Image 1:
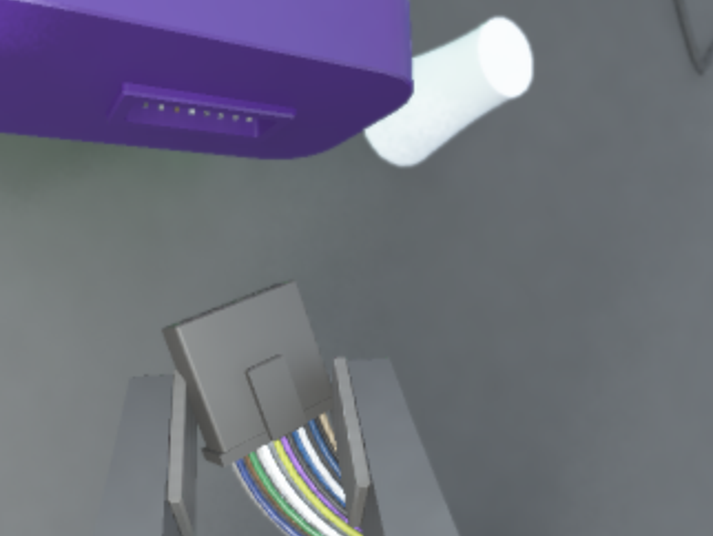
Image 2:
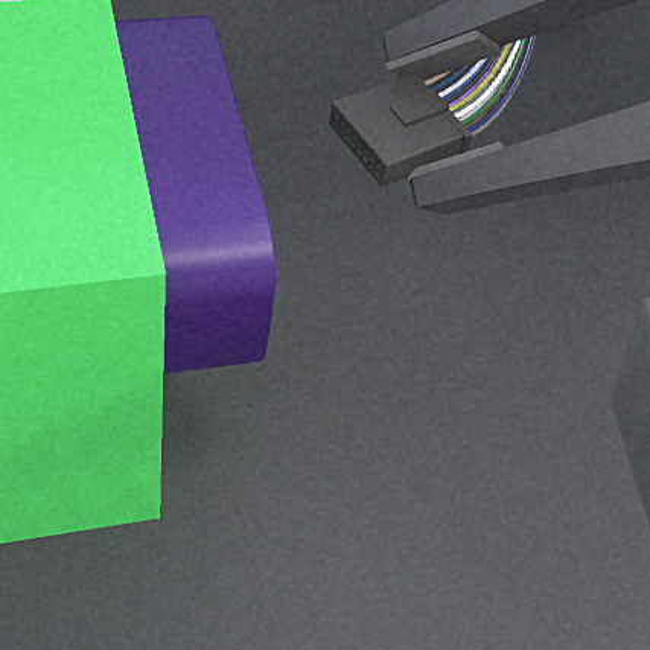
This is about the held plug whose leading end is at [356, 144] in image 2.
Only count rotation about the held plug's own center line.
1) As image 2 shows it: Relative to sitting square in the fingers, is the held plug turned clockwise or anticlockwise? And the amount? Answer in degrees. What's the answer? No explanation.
anticlockwise, 28 deg
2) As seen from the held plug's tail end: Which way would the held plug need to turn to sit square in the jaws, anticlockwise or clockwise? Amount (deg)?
anticlockwise, 28 deg
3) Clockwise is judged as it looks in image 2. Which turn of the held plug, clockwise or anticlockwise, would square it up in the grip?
clockwise
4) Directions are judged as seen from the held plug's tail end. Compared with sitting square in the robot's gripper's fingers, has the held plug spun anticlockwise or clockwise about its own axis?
clockwise
